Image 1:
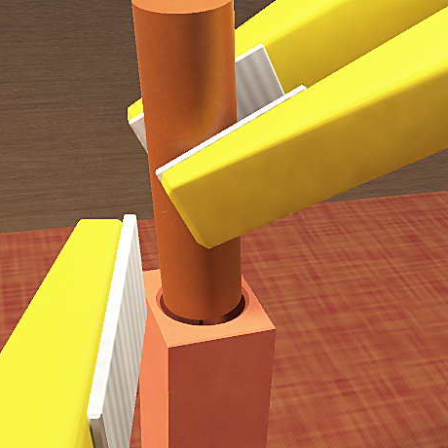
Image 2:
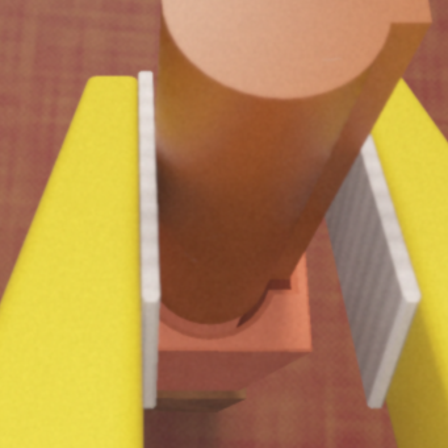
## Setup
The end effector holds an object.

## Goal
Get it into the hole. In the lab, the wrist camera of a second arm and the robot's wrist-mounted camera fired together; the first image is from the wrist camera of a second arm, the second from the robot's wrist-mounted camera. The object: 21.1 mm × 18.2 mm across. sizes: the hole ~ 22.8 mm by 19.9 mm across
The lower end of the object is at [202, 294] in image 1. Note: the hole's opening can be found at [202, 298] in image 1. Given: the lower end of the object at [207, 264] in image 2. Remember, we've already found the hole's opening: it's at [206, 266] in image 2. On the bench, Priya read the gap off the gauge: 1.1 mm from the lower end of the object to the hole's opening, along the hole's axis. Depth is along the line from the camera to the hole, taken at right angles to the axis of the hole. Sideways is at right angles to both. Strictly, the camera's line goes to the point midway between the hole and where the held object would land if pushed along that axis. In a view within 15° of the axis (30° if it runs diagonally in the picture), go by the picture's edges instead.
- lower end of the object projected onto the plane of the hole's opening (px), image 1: [202, 298]
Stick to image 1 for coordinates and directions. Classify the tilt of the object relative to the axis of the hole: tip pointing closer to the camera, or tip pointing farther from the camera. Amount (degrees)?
4.4 deg farther
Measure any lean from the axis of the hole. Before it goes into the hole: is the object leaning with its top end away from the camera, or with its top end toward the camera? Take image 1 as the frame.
toward
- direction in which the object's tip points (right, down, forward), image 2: [0.00, 0.43, 0.90]
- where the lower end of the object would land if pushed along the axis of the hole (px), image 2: [206, 265]
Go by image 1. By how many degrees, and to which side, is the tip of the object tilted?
3.9° to the right
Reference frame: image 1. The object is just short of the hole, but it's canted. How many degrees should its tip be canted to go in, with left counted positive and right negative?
+3.9°
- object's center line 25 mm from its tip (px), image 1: [196, 202]
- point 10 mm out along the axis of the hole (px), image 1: [203, 261]
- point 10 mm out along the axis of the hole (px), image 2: [216, 250]
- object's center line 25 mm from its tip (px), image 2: [223, 200]
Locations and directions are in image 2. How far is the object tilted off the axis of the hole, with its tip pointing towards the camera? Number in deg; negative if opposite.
2.7
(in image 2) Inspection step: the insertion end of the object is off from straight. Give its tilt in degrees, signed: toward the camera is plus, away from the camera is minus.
2.7°
